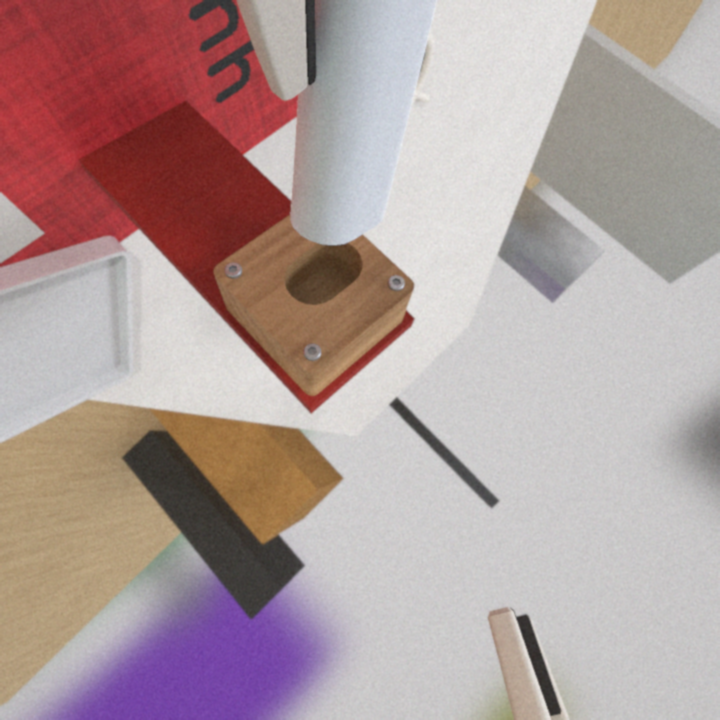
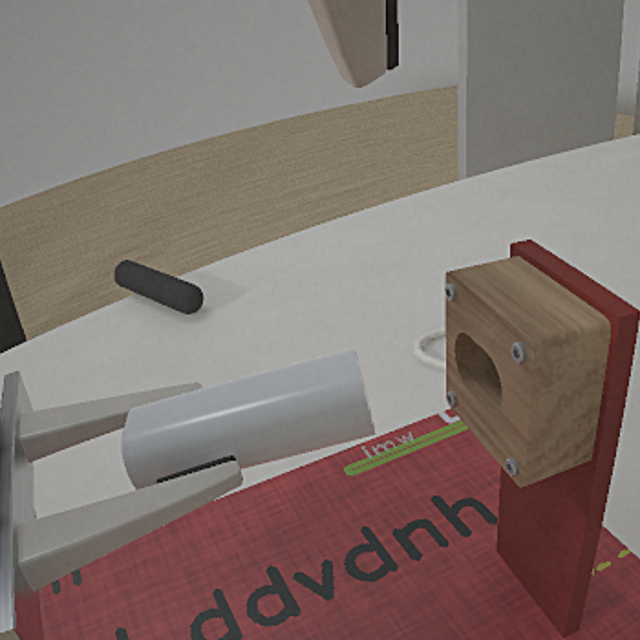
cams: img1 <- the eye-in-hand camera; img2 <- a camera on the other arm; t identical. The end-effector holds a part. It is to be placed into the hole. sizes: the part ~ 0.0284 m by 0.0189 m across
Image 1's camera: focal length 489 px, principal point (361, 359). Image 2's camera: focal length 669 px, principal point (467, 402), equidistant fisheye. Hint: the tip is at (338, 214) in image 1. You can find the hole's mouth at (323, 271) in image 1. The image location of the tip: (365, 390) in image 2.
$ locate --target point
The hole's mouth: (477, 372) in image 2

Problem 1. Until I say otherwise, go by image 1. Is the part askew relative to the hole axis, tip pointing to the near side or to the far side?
Near side

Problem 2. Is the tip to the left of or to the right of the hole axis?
Right

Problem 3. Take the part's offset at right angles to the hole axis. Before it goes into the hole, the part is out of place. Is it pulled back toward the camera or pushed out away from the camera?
Pulled back

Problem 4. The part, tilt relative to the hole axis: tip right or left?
Left

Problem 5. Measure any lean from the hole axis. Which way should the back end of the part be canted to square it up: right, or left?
It should be canted left.

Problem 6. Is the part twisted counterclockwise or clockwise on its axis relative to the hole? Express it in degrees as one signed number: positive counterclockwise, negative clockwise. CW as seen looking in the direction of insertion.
3

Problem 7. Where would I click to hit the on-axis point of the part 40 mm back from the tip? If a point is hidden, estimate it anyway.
(364, 51)

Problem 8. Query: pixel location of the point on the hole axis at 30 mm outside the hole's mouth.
(325, 214)

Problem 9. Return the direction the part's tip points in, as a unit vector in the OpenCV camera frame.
[-0.17, 0.59, 0.79]

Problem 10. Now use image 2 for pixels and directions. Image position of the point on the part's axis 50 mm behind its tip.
(192, 435)

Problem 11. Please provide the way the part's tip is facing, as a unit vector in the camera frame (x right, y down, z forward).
[0.96, -0.25, 0.12]

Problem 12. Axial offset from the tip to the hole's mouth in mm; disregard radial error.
34.7 mm

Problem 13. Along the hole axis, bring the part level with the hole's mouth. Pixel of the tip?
(477, 357)

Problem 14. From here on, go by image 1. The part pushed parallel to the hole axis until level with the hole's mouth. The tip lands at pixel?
(334, 280)
